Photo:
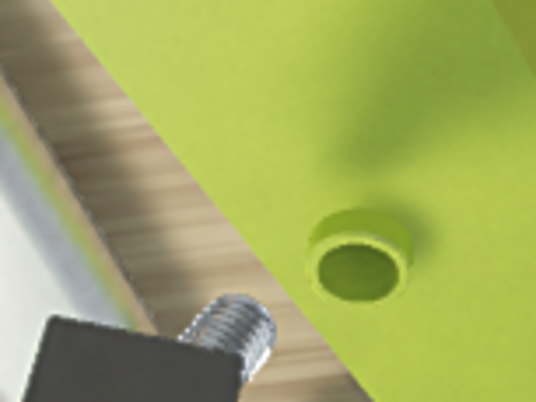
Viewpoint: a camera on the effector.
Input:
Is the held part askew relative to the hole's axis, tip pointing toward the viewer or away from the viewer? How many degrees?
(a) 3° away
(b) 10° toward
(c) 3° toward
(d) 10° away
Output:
d
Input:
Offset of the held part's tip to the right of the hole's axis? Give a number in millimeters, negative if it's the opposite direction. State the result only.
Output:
-11
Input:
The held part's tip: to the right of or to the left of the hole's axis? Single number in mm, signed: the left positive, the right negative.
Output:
+11
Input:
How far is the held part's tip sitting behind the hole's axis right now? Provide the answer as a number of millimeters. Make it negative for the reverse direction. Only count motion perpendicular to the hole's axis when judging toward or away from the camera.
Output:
-2
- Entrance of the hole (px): (358, 273)
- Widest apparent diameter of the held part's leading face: 75 px
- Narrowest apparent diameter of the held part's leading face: 56 px
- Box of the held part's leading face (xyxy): [209, 292, 278, 355]
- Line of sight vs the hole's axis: 44°
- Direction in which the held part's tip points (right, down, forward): [0.27, -0.46, 0.85]
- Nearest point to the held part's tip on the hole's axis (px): (349, 351)
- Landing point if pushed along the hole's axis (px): (258, 246)
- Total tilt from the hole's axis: 21°
